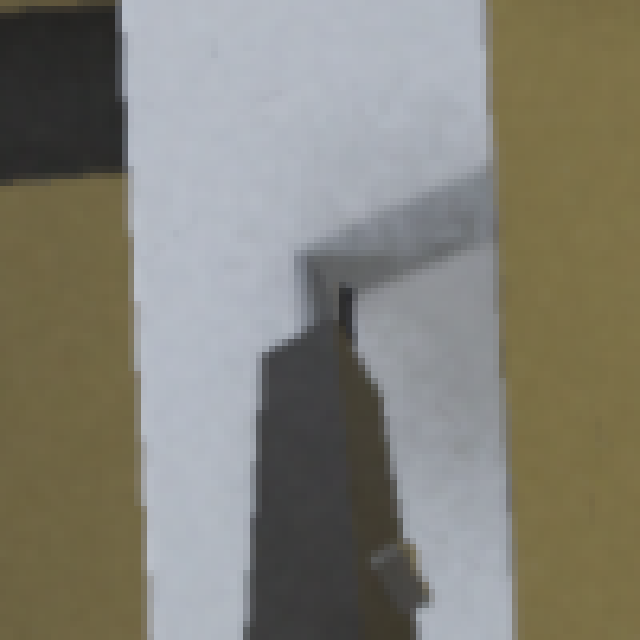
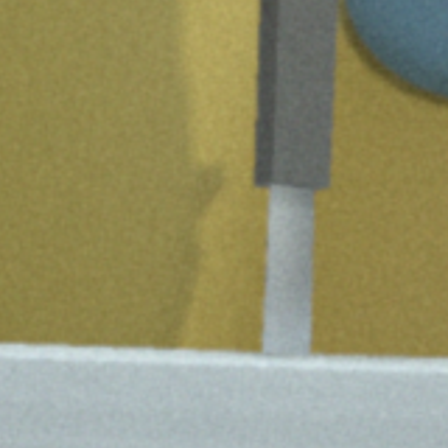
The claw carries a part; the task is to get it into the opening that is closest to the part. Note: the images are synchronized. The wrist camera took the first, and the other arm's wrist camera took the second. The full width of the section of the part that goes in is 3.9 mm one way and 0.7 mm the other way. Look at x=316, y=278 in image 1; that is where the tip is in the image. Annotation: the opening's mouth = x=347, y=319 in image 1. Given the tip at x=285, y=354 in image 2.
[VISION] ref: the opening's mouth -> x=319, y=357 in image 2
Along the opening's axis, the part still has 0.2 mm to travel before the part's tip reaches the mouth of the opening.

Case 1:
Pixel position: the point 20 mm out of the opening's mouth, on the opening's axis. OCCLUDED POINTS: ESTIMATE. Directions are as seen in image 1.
x=359, y=467
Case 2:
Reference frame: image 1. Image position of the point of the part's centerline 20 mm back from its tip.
x=324, y=437
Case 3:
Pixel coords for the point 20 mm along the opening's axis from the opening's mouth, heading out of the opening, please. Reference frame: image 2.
x=314, y=108
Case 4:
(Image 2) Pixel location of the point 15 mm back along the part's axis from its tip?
x=292, y=160
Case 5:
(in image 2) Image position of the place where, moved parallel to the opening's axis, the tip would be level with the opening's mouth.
x=285, y=357
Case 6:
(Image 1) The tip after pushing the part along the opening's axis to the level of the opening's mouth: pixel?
x=316, y=277
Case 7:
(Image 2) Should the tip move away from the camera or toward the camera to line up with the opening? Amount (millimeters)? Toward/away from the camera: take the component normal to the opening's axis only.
2 mm away
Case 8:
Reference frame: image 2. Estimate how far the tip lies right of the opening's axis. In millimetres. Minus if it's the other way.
-3
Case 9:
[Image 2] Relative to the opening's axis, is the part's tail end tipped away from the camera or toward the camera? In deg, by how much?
0°
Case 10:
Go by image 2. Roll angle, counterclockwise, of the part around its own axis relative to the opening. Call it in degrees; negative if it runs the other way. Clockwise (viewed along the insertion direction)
+27
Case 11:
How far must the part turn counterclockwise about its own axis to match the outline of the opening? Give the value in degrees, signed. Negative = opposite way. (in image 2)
-27
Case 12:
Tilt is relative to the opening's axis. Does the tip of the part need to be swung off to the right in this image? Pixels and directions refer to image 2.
Yes.
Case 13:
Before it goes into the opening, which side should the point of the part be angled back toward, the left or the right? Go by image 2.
It should be angled back toward the right.
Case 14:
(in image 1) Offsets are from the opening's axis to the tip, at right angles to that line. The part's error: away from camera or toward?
Toward the camera.
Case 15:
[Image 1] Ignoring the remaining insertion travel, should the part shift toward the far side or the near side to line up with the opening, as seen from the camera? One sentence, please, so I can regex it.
It should shift toward the far side.
